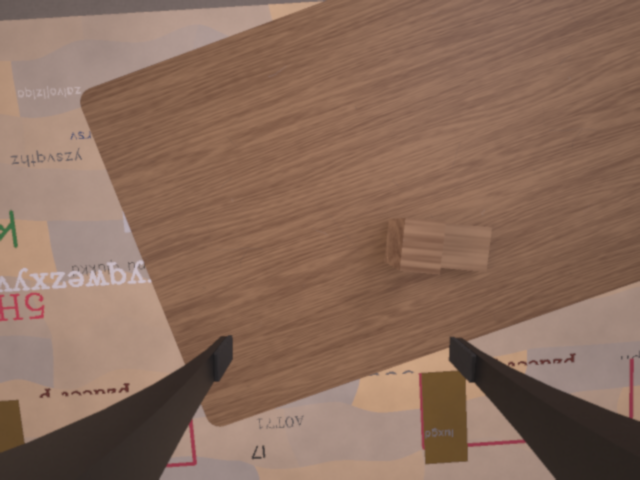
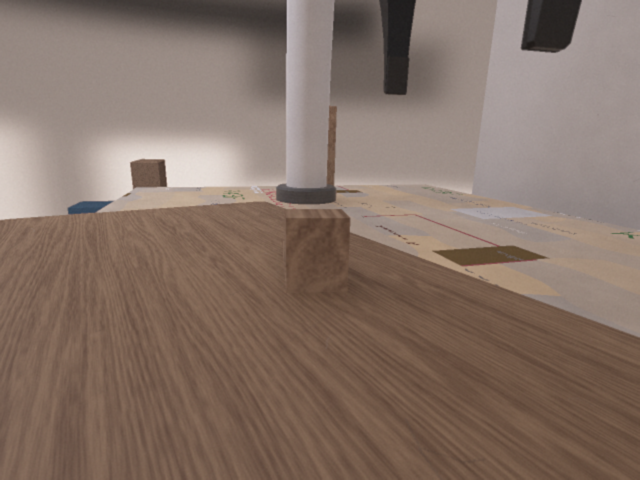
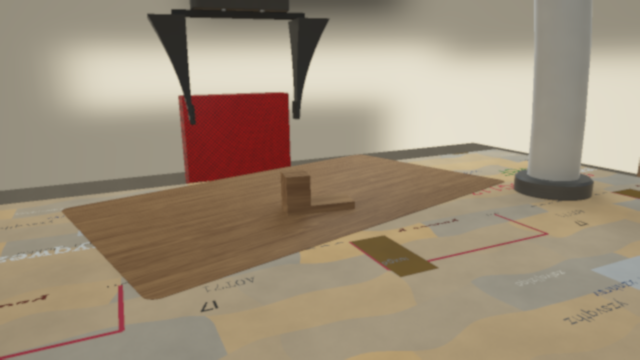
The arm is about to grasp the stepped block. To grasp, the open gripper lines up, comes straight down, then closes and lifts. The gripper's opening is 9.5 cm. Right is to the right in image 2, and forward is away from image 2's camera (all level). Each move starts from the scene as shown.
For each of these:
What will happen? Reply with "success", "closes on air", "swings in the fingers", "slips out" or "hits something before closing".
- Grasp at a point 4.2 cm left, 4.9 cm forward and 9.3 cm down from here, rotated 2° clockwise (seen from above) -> success
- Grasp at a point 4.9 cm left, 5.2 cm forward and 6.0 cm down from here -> closes on air
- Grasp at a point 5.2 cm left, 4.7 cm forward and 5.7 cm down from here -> closes on air
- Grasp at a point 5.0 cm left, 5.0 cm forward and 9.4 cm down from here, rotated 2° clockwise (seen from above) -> success
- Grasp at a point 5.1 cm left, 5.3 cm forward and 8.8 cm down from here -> success
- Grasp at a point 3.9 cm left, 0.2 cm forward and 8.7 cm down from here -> hits something before closing
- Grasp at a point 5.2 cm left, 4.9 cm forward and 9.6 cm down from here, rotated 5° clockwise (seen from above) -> success
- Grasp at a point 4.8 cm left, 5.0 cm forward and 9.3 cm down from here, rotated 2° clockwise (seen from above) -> success
